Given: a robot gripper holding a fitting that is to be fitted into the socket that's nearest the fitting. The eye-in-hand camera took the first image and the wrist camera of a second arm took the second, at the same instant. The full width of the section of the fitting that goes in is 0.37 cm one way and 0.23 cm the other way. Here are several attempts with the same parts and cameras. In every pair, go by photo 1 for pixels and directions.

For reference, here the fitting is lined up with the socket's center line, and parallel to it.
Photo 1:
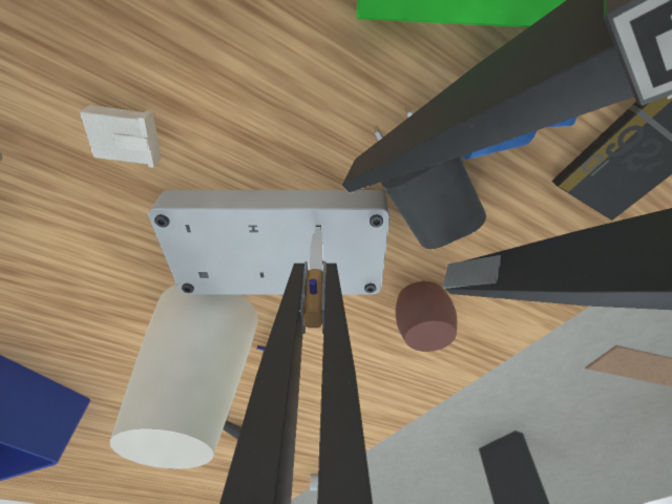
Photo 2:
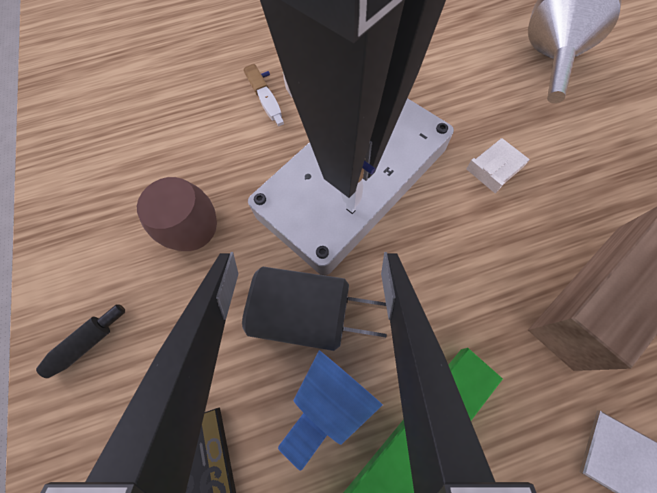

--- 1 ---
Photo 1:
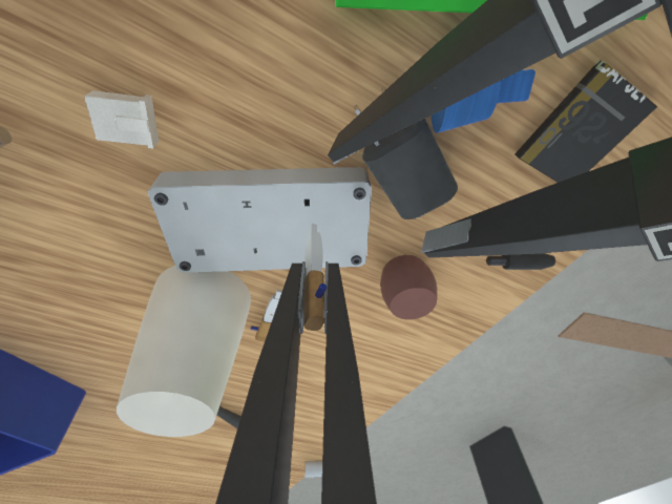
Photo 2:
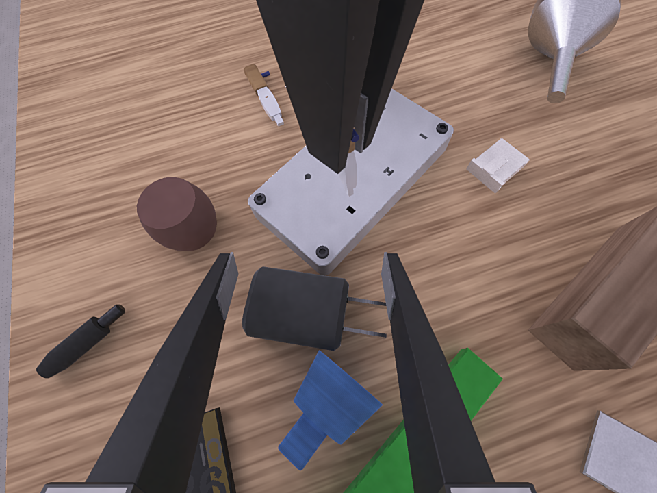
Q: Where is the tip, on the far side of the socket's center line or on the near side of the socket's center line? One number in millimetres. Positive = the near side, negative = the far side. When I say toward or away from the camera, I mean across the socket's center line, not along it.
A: 1.1
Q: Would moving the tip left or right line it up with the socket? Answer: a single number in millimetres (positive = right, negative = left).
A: -2.7
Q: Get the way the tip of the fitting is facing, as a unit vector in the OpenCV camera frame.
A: [-0.06, -0.71, 0.70]

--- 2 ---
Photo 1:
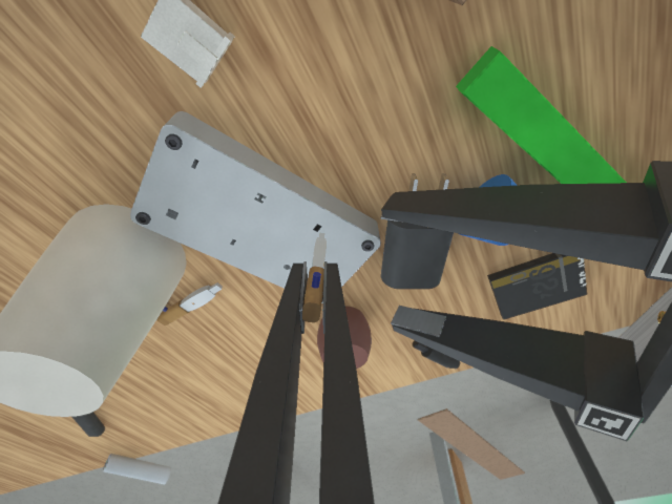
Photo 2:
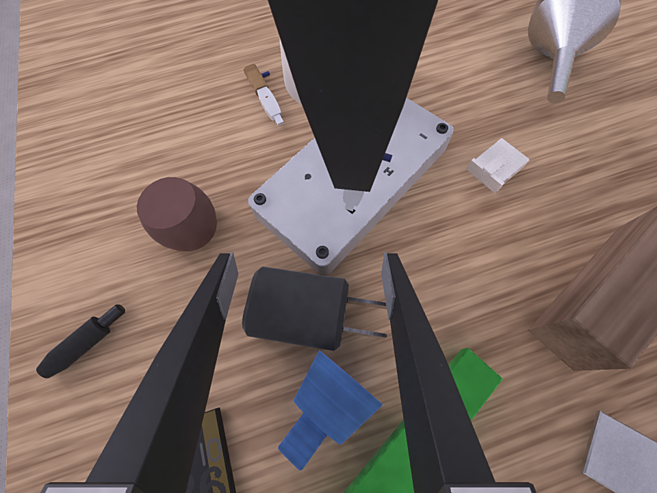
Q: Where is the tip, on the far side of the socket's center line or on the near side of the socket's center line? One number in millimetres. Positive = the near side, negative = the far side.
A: -0.4
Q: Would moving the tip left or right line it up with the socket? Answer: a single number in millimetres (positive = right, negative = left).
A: -2.0
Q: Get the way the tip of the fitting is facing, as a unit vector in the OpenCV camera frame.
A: [0.03, -0.54, 0.84]
